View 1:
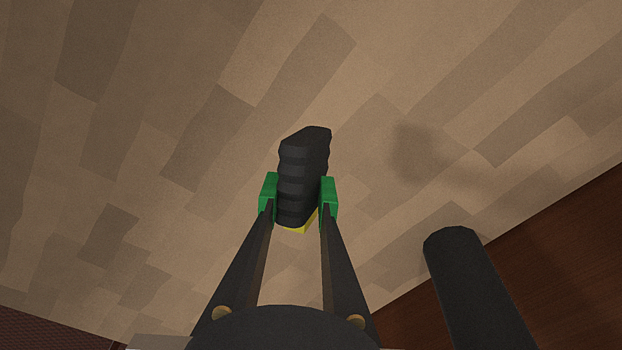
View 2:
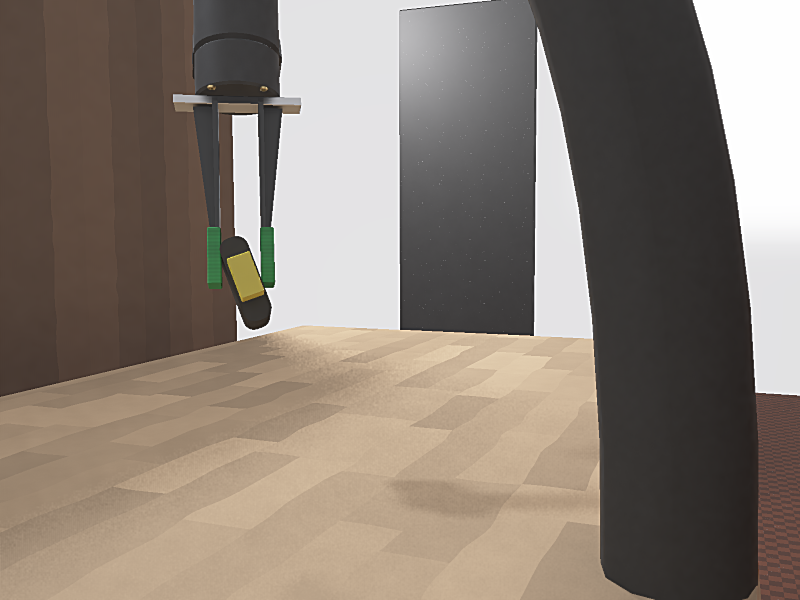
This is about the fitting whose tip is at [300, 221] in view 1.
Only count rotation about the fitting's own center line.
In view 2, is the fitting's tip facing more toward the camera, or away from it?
toward
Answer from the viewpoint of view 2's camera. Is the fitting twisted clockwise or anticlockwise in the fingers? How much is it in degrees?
anticlockwise, 19°
